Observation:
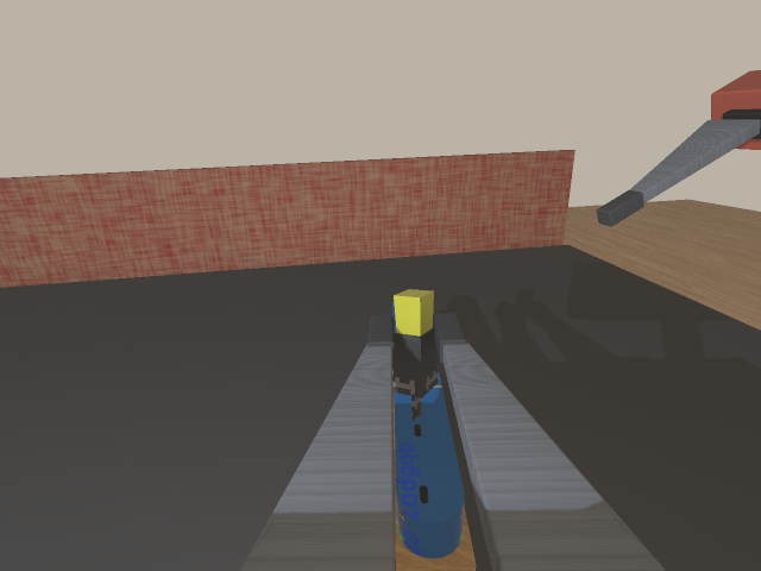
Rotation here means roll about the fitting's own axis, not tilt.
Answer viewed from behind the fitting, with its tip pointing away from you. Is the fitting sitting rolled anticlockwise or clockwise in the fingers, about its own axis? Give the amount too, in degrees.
Clockwise, 29.3 degrees
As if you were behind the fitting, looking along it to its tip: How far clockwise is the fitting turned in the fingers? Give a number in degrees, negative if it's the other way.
29.3
